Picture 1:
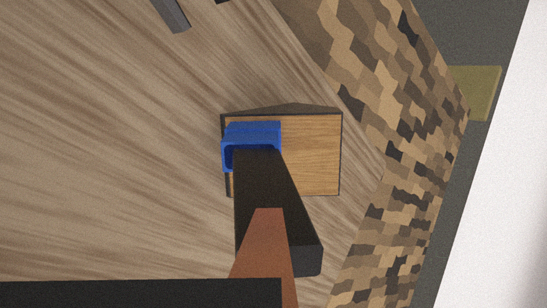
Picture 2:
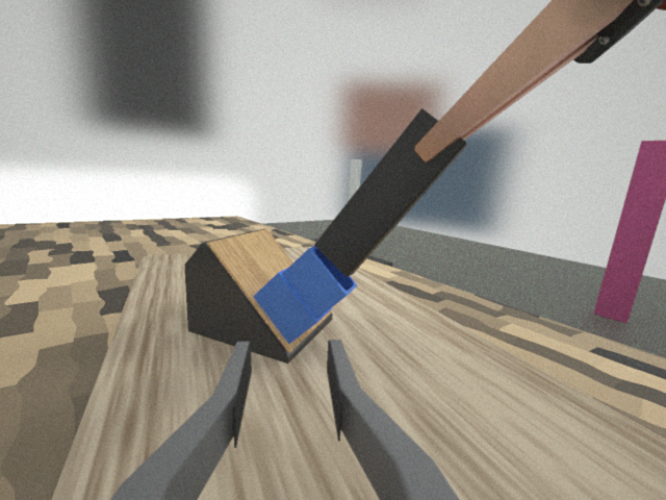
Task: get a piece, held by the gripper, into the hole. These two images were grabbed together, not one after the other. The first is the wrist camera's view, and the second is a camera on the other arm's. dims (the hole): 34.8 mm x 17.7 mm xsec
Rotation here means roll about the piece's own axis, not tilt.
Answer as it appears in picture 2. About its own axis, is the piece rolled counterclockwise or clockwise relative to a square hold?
clockwise
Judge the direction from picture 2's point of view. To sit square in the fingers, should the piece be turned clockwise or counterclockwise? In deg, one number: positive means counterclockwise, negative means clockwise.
5
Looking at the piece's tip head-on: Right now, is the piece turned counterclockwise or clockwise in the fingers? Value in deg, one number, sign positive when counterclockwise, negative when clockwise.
5
